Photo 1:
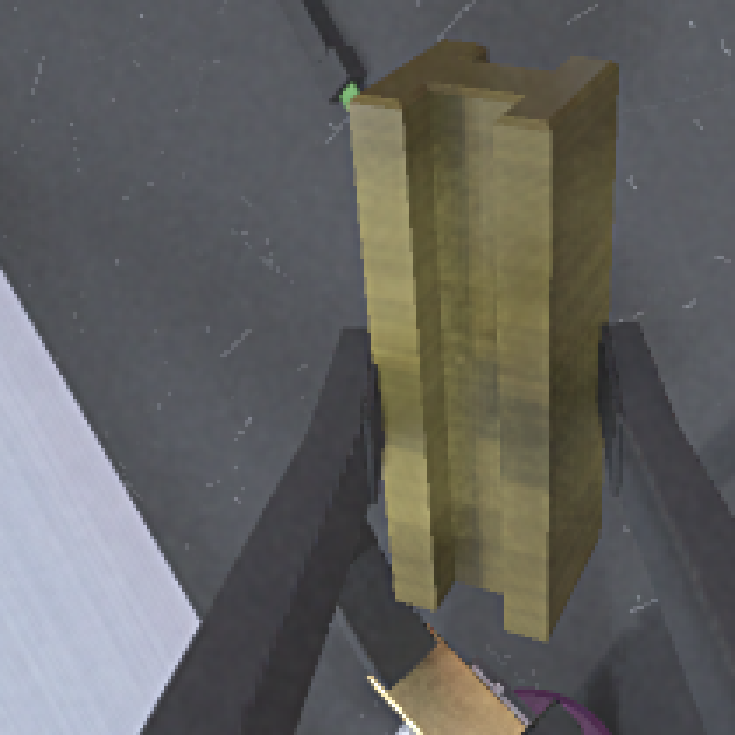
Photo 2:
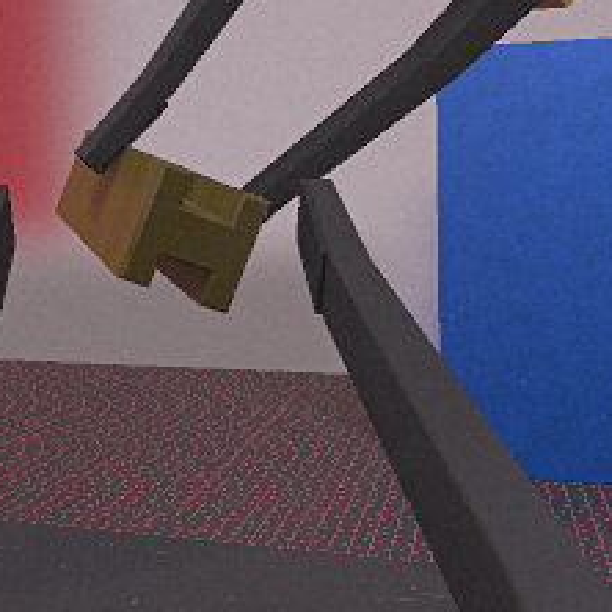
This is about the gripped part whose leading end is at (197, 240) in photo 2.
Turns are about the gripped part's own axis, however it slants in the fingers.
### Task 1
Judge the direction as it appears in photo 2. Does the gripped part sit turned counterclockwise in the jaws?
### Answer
yes
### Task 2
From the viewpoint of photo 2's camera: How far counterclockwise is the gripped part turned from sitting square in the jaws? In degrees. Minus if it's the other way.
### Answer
23.5
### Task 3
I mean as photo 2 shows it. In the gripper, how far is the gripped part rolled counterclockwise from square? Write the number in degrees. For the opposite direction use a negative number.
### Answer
23.5
